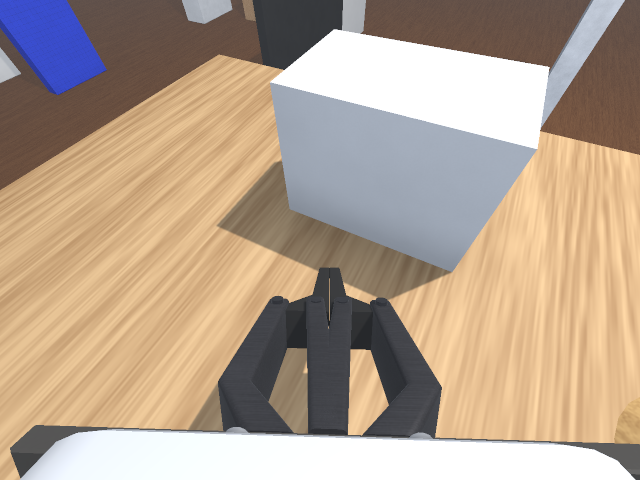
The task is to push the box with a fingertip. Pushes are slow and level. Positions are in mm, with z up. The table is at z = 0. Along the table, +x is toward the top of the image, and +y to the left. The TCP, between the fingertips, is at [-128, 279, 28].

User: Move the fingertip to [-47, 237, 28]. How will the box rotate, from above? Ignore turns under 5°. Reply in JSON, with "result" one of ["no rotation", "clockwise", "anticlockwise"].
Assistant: {"result": "no rotation"}

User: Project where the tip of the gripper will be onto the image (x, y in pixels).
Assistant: [387, 176]

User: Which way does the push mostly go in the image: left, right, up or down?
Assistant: up

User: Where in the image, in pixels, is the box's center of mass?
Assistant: [393, 152]

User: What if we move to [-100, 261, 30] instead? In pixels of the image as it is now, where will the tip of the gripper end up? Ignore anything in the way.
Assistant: [358, 238]

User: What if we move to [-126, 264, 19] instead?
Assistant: [355, 287]
